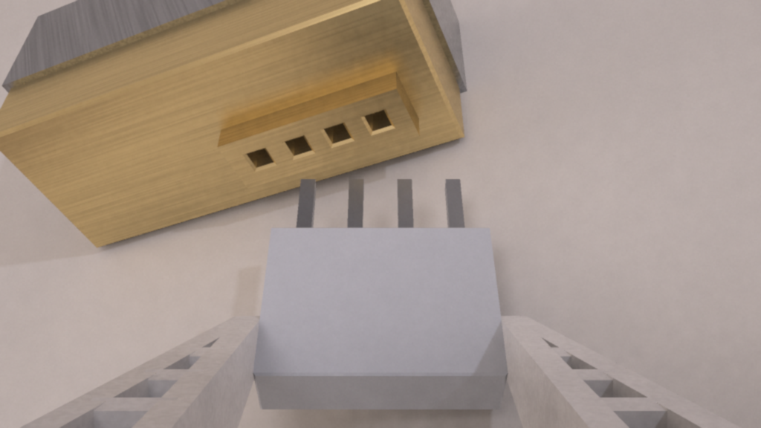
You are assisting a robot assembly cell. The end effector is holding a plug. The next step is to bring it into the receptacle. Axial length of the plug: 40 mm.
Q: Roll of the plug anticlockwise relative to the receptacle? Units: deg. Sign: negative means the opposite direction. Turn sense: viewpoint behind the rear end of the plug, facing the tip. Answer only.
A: -22
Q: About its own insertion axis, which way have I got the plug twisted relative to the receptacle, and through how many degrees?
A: Clockwise, through 22 degrees.
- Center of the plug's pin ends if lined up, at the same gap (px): (312, 202)
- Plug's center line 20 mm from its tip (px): (380, 277)
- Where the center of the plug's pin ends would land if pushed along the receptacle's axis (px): (380, 123)
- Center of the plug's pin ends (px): (380, 184)
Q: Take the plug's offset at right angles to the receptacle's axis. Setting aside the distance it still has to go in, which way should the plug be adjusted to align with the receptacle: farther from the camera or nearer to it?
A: Farther
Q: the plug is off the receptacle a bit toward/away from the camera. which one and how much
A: toward, 5 mm
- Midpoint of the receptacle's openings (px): (317, 141)
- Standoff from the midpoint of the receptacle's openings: 16 mm
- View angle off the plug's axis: 44°
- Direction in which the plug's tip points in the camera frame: [0.00, -0.72, 0.69]
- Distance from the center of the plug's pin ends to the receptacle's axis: 12 mm
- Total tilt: 0°
